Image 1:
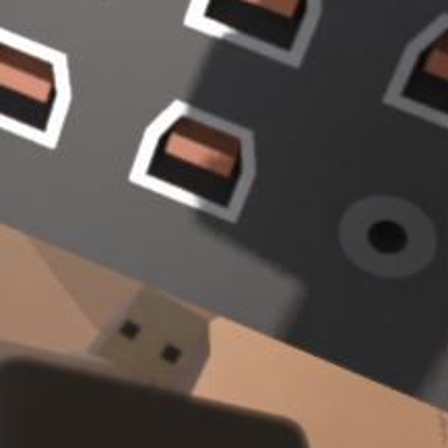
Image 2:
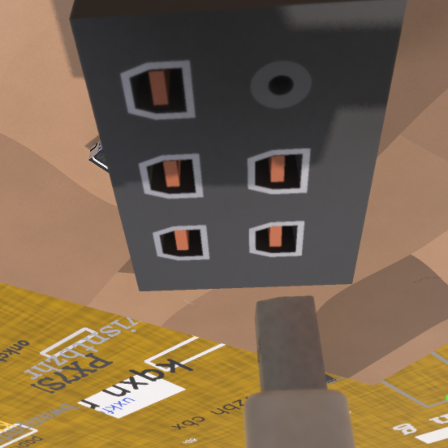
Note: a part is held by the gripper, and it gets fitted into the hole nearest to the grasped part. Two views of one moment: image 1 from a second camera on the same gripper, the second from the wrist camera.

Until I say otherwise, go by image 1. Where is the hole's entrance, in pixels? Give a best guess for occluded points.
(198, 159)

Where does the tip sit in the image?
(163, 333)

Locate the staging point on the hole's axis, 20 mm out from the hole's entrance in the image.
(144, 279)

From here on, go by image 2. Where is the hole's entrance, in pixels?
(278, 172)

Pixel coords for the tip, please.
(282, 308)

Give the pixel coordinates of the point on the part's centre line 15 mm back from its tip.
(296, 427)

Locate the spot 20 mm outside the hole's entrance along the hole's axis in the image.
(290, 271)

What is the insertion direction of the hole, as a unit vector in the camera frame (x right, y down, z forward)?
[0.01, -0.71, 0.70]

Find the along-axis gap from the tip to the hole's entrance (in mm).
28 mm

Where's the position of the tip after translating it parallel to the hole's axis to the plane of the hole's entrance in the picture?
(266, 159)

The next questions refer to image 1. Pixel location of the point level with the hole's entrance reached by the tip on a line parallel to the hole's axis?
(236, 156)

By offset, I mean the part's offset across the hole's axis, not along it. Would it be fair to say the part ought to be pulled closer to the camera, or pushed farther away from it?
pushed

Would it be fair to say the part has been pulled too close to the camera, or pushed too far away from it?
pulled

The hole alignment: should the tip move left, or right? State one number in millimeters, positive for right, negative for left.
-3

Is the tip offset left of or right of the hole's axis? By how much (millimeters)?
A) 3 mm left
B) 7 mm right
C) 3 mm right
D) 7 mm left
C

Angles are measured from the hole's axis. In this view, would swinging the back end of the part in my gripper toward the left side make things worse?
Yes

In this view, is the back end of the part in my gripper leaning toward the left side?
Yes
